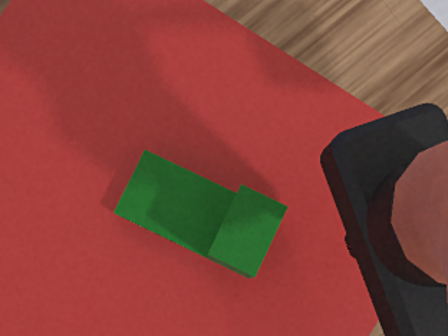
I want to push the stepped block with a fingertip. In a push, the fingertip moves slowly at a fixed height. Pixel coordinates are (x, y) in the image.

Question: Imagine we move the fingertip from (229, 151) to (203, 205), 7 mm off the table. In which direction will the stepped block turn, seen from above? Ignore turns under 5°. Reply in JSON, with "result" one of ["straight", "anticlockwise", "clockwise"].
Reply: {"result": "anticlockwise"}

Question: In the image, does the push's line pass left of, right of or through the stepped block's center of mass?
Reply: Left of it

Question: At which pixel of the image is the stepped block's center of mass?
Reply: (222, 224)

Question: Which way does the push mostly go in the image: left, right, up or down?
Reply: down
